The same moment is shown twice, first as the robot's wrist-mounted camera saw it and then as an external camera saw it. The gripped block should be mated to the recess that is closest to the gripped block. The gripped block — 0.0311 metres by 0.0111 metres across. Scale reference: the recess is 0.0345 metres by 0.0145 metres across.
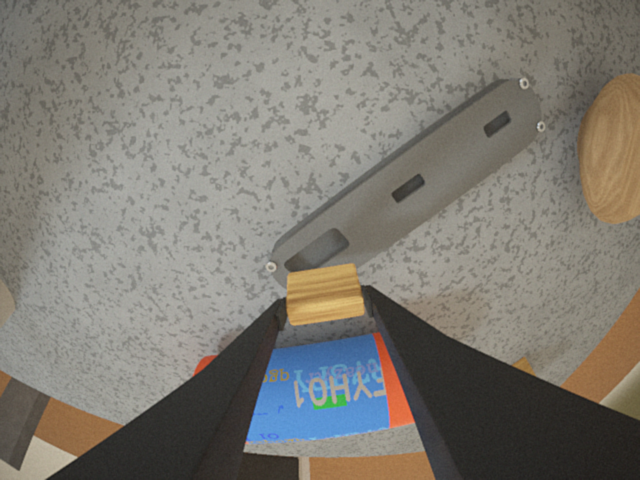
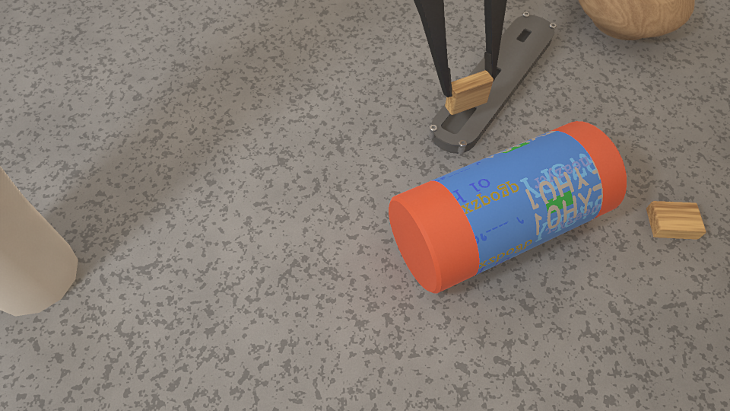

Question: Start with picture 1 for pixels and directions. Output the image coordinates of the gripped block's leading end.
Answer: [322, 277]
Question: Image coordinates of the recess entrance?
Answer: [316, 254]
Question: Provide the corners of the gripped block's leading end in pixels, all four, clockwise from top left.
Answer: [287, 273], [354, 262], [356, 281], [292, 291]
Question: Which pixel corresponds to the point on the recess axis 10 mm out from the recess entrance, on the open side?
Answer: [317, 266]
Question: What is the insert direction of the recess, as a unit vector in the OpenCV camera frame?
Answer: [-0.06, -0.51, 0.86]
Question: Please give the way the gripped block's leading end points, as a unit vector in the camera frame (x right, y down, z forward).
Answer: [-0.06, -0.51, 0.86]
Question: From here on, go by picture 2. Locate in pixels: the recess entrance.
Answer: [459, 116]
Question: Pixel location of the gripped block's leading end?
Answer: [466, 103]
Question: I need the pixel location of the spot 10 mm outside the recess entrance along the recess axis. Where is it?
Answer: [461, 107]
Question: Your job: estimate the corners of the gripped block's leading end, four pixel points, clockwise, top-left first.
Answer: [444, 105], [480, 92], [488, 102], [451, 115]
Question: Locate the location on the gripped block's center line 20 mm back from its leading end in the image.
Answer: [470, 84]
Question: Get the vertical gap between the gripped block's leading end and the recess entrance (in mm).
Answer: 16.0 mm
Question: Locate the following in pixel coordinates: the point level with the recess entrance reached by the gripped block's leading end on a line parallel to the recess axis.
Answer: [462, 118]
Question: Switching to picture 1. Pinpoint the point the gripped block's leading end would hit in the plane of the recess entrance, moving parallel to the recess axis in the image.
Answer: [320, 258]
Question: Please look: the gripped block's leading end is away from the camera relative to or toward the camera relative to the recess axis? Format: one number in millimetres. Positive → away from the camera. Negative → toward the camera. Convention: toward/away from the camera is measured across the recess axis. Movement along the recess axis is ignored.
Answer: 2.2
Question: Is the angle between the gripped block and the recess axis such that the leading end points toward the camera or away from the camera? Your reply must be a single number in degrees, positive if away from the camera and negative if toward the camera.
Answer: 0
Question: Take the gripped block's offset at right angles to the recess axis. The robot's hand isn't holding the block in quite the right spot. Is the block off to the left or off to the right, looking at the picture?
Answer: It's off to the right.
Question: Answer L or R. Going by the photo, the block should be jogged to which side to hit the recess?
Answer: L
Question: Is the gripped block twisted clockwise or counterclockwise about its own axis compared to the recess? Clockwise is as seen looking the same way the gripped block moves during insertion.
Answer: clockwise
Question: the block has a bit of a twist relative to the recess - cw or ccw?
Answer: cw
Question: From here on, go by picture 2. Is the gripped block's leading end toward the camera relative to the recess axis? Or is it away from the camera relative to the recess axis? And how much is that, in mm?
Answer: toward, 0.6 mm
